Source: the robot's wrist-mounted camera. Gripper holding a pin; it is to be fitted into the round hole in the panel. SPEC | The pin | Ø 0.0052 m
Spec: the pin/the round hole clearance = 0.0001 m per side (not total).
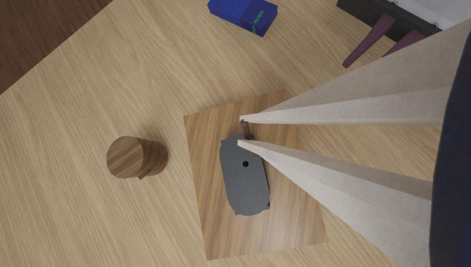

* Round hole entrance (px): (245, 163)
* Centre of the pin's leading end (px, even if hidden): (251, 152)

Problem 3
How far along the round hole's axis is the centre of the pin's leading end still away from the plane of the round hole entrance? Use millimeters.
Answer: Hard to tell from nearly end-on: roughly 0 to 11 mm. A look from the side would help.
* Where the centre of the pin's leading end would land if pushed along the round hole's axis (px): (252, 152)
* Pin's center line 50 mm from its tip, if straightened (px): (243, 148)

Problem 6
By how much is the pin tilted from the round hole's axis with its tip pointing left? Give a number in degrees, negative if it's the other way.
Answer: 1

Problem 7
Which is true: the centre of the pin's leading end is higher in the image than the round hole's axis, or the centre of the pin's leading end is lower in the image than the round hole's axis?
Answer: Higher

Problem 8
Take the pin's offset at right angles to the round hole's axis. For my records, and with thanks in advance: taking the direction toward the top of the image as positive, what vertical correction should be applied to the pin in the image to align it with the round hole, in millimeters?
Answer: -10.1 mm

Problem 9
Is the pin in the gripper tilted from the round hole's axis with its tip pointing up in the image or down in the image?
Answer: Down
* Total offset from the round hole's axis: 12.0 mm
